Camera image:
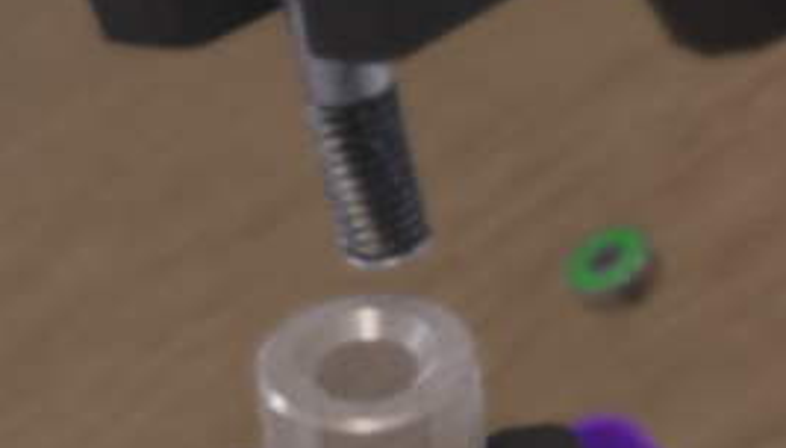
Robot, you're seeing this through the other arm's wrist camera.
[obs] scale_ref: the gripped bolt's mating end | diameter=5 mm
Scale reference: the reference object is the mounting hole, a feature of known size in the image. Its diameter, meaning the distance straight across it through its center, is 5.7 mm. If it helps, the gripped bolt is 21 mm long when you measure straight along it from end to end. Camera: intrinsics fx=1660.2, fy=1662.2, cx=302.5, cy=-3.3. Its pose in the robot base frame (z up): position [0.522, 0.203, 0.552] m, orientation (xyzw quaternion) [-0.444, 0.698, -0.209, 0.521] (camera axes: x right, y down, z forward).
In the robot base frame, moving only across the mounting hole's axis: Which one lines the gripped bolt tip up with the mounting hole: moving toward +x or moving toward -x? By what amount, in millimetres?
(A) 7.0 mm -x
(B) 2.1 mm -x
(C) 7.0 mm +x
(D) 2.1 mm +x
B
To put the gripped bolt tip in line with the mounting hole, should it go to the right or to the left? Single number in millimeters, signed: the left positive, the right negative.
1.9
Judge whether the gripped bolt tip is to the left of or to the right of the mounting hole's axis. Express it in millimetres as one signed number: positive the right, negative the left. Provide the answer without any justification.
1.9
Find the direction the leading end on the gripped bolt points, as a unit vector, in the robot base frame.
[-0.08, 0.34, -0.94]
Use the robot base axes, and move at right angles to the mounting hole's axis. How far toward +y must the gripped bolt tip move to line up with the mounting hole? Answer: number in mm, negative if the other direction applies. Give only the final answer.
1.7
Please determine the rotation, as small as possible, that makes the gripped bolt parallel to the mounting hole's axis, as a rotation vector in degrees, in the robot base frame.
[7, -4, -2]
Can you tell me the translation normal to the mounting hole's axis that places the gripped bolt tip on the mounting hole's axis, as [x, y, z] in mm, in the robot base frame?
[-2.1, 1.7, 0.9]
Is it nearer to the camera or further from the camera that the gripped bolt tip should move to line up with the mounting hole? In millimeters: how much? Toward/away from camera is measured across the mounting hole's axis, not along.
Nearer, 2.2 mm
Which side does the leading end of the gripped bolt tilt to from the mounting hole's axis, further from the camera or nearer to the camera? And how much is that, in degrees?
Nearer, 4 degrees
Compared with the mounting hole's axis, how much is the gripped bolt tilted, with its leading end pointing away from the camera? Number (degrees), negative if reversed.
-4
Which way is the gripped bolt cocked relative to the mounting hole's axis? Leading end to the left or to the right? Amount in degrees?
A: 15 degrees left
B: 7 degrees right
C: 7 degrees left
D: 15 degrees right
B
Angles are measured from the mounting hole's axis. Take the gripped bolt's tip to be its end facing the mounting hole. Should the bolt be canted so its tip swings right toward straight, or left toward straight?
Left
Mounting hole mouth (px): [365, 353]
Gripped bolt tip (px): [388, 246]
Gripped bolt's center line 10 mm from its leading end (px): [347, 79]
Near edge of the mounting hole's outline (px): [368, 386]
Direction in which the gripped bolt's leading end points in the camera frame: [0.23, 0.91, 0.33]
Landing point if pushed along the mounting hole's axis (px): [396, 325]
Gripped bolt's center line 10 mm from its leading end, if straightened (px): [370, 81]
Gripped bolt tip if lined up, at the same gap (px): [356, 273]
